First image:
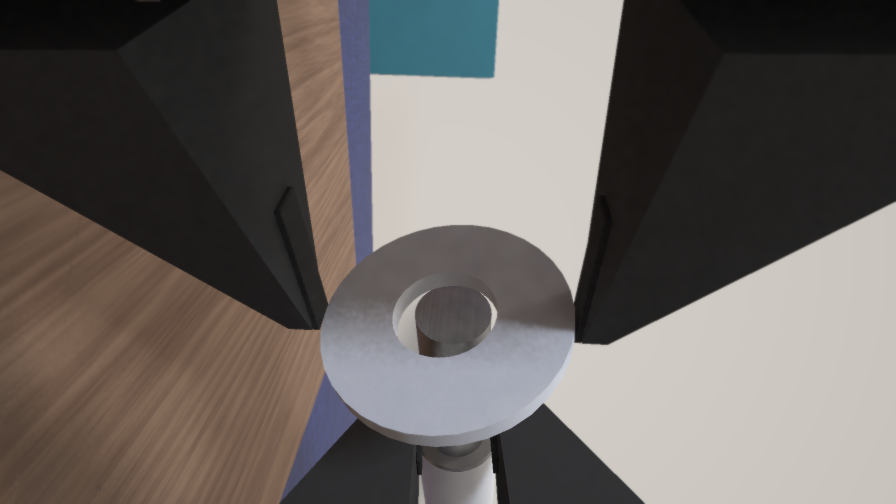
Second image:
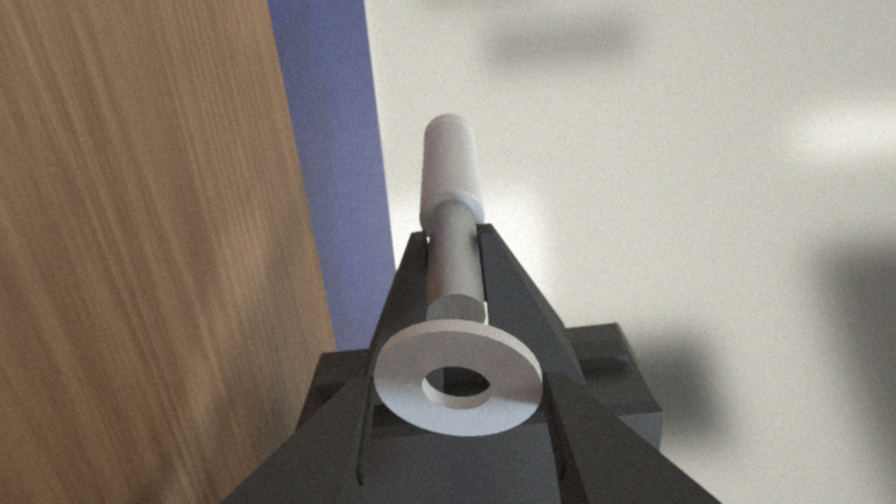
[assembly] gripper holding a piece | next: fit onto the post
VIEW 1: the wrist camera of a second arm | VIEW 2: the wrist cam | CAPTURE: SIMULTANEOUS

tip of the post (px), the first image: (453, 312)
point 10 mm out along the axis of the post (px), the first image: (452, 280)
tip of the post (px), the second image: (456, 316)
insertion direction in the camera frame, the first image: [0.03, 0.73, 0.68]
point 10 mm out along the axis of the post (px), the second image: (457, 343)

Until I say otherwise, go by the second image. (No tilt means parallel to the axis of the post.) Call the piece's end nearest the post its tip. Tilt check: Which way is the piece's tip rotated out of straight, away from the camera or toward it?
The tip is rotated 3° toward the camera.

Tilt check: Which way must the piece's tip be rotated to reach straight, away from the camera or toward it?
The tip must be rotated 3° away from the camera.
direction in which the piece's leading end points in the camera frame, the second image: [0.10, -0.62, 0.78]

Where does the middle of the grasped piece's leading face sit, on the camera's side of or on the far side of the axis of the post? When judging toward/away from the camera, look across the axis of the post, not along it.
far side

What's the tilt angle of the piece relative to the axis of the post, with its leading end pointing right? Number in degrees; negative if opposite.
7
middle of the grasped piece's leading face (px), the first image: (447, 325)
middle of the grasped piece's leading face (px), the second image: (458, 376)
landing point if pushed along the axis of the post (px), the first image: (449, 359)
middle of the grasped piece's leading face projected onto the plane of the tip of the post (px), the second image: (457, 347)

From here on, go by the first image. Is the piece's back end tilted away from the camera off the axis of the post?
no

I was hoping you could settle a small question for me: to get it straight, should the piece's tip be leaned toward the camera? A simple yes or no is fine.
Yes
